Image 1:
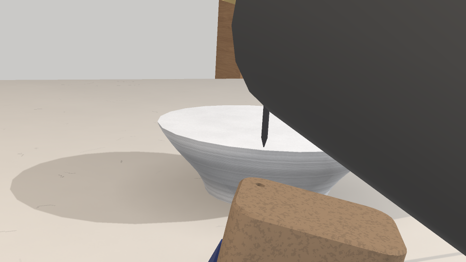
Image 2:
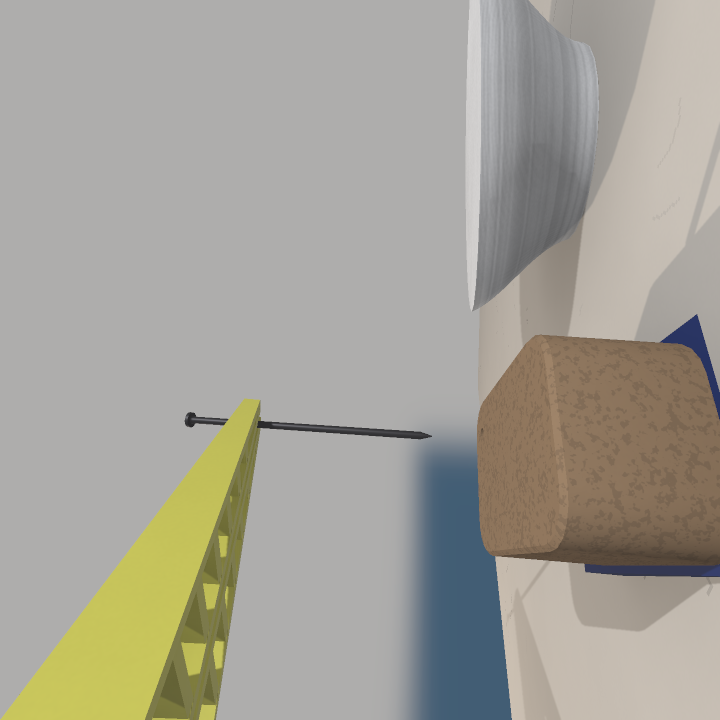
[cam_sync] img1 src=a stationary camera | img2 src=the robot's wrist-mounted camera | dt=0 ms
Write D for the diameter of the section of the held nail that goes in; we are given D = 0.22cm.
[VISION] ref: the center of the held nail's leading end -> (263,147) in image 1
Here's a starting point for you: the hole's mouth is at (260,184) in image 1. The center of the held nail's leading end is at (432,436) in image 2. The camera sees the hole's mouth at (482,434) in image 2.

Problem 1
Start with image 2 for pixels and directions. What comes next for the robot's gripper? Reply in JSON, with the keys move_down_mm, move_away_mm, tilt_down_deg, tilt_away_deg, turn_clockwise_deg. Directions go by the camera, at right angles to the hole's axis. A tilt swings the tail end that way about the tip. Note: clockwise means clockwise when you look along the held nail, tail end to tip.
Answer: {"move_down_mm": -1.6, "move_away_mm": -1.7, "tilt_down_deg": 0, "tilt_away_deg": -11, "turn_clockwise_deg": 0}
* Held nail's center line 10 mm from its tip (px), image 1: (265,118)
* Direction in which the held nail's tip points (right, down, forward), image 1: [-0.06, 0.98, 0.16]
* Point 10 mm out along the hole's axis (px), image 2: (446,431)
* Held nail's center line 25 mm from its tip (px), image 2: (346,430)
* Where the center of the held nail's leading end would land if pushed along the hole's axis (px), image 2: (480,439)
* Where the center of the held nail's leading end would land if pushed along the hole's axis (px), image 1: (254,184)
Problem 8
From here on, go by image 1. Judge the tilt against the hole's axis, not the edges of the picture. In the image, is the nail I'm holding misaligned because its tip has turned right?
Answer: Yes
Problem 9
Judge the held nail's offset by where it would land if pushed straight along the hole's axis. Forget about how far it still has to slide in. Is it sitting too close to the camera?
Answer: Yes
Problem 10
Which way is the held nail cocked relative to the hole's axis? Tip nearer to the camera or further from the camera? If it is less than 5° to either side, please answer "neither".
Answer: neither
